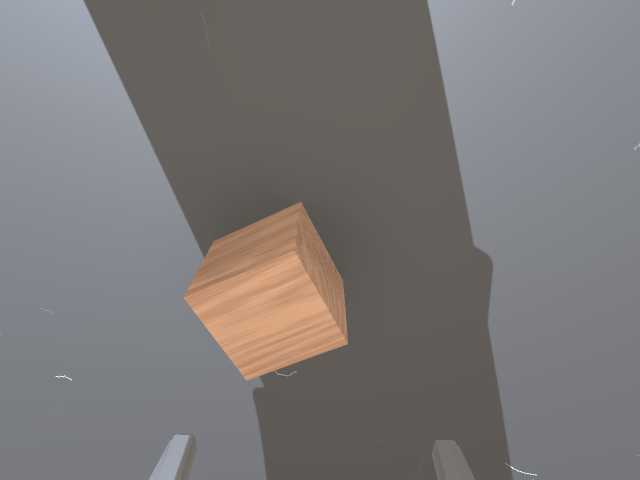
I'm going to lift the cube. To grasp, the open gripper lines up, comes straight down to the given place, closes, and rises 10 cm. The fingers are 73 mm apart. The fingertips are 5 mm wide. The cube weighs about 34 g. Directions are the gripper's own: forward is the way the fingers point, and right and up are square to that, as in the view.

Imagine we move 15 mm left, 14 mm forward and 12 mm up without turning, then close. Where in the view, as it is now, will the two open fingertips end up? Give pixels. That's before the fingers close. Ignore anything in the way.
(158, 377) and (381, 382)

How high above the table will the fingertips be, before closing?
44 mm

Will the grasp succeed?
No.
